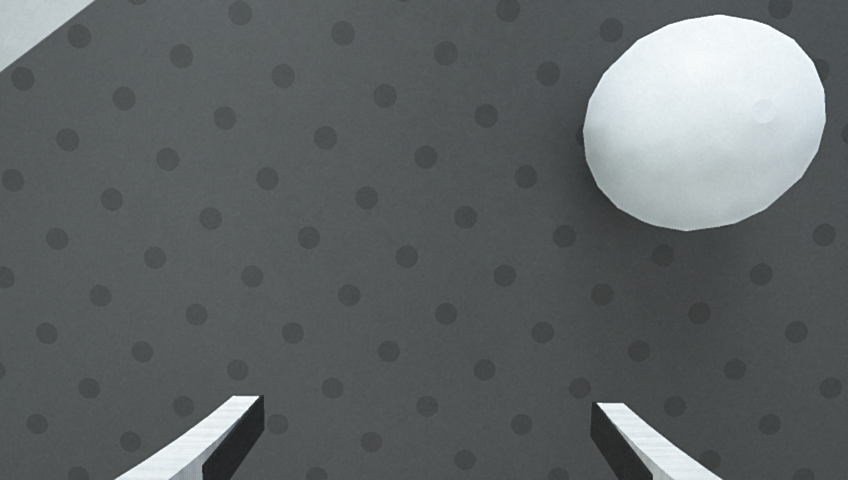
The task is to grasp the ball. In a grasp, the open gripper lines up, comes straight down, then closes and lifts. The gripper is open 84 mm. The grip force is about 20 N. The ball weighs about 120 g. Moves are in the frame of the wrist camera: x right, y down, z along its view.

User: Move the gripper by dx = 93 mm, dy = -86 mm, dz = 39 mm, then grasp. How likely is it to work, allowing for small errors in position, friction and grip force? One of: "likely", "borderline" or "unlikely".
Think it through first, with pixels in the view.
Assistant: Open fingertips: (575, 118) and (823, 121)
Their height above the table: 46 mm
Way in: clear.
The fingers overlap it by 27 mm from their tips.
Width at the pads: 70 mm
Once gripped, the pads press on it about 10° from head-on.
Weight: about 120 g
Center of mass: (690, 128), 2 mm horizontally from the middle of where it's gripped
The pads can hold that.
Answer: likely
